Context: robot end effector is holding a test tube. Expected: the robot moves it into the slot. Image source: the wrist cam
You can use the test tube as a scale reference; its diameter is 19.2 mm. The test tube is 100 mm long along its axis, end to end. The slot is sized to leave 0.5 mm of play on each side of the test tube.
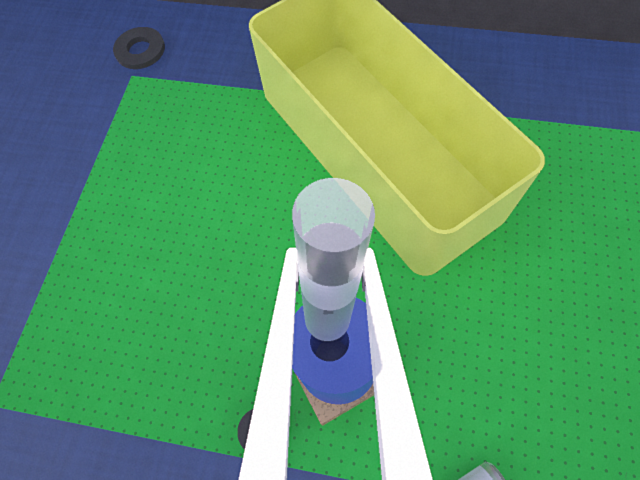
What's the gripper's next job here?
Swing the test tube's rear end 3° left, pivoting on its tip. Move the test tube 1 mm left and 1 mm down in the image. Then guide it straight in.

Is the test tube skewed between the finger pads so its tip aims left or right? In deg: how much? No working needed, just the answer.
0°
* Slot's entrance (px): [329, 341]
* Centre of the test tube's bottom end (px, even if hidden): [327, 318]
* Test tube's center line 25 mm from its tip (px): [328, 302]
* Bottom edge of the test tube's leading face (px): [327, 339]
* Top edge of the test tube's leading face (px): [327, 299]
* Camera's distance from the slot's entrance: 24.8 cm
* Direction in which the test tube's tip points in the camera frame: [0.00, 0.40, 0.92]

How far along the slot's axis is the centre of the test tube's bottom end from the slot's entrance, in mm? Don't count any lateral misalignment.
Hard to tell from nearly end-on: probably 29 to 55 mm. A side view would settle it.
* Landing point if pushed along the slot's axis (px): [330, 339]
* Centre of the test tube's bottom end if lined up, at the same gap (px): [326, 320]
